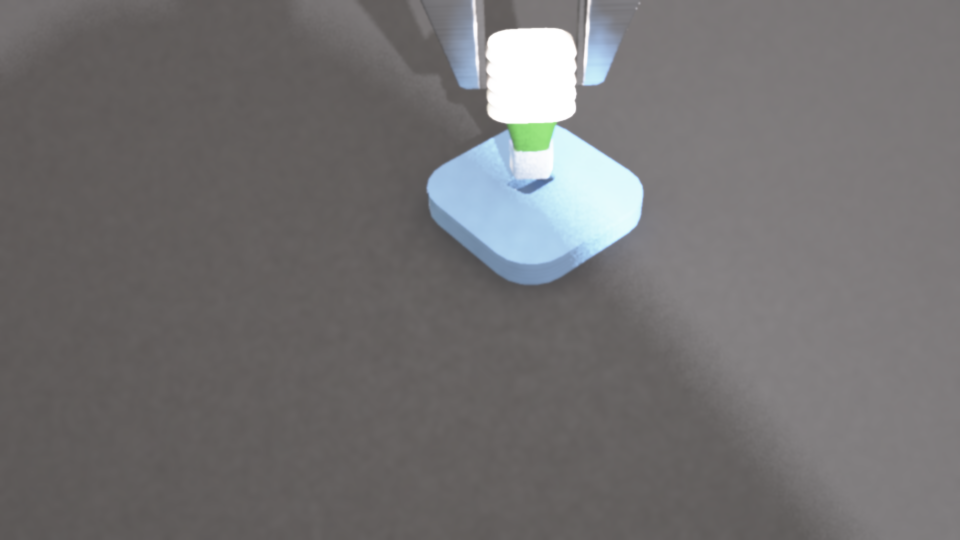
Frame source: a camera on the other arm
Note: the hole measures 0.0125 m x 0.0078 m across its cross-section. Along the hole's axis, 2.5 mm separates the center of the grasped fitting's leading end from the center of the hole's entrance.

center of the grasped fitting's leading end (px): (531,172)
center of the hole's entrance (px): (532,179)
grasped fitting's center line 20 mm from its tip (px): (531,107)
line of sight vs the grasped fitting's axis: 58°
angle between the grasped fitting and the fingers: 9°
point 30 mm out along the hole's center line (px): (531,88)
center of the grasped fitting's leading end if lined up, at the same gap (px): (532,172)
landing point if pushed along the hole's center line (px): (531,179)
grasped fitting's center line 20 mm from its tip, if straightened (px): (531,113)
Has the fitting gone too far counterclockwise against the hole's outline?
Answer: No
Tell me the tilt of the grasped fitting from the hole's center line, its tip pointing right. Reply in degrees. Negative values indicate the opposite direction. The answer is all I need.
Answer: 0
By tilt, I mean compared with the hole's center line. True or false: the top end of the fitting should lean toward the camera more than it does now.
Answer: True
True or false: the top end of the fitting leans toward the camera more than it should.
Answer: False
